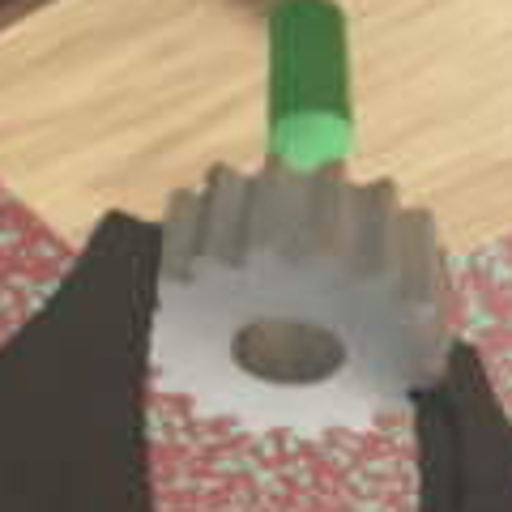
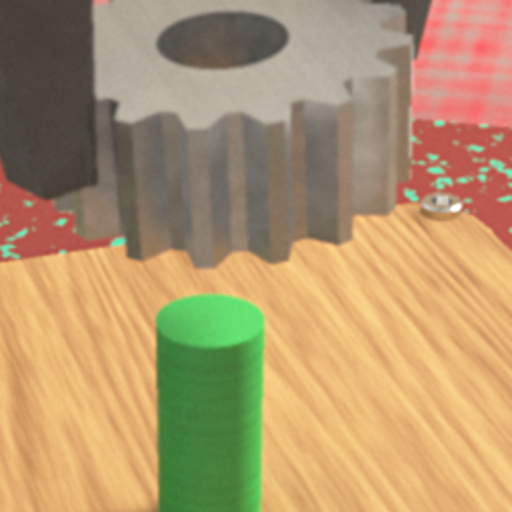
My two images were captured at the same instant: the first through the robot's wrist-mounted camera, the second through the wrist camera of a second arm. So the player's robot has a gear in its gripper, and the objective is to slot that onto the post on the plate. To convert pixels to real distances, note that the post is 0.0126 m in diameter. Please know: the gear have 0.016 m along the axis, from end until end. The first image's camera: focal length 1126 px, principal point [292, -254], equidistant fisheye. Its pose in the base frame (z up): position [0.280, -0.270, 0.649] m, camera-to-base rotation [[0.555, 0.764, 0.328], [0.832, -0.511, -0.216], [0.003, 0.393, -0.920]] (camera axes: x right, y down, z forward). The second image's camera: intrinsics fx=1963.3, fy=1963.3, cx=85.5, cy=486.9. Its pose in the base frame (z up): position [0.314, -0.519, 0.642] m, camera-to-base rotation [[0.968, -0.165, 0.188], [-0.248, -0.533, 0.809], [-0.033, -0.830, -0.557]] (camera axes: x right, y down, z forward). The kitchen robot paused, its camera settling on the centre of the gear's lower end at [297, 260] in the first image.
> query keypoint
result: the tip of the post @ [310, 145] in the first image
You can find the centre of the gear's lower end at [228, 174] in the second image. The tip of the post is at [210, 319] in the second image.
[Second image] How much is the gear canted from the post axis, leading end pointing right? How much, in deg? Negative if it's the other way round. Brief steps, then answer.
Leading end at [228, 174]
10 mm back along its center line: [224, 90]
If it were straight, that would be at [229, 87]
The difference has a component of 4.7 px left
At about 9.53 px/mm, that's 4.7 / 9.53 = 0.5 mm
Its back end leans asin(0.5 / 10) = 3° that way, so its leading end points right
Answer: 3
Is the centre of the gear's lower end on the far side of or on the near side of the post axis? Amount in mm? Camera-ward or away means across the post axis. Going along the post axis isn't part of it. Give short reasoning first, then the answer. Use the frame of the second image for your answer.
The second image: leading end at [228, 174], post at [210, 319]
The first image: leading end at [297, 260], post at [310, 145]
Let g be the gap along the axis, d the offset away from the second image's camera, and s the offset to the right in the second image
s ≈ 2.0 mm
In the second image it looks 15.7 mm out along the axis: 0.87 g + 0.49 d = 15.7
In the first image it looks -2.0 mm across the axis (right is positive): 0.97 d + 0.25 s = -2.0
Solving: g = 19.5 mm, d = -2.6 mm
Answer: 2.6 mm to the near side
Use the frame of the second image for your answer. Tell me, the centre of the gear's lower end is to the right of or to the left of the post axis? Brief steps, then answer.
Leading end at [228, 174], post at [210, 319]
Gap along the axis ≈ 19.4 mm
Pushed straight on, it lands at [227, 331]
Its miss has a component of 17.7 px right
Scale that way ≈ 8.77 px/mm
Offset = 17.7 / 8.77 = 2.0 mm
Answer: right
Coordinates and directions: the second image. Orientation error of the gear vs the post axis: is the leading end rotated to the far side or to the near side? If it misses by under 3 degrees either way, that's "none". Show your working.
If it were straight, the gear would be seen about 65° from end-on
It's seen about 61° from end-on
Its back end leans 65 - 61 = 4° to the near side, so its leading end points to the far side
Answer: far side
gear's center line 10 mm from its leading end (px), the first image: [291, 317]
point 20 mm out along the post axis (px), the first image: [313, 250]
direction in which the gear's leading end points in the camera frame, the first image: [0.08, -0.37, 0.93]
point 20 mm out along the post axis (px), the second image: [210, 159]
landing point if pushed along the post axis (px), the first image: [296, 158]
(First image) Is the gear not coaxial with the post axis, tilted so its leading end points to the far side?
yes
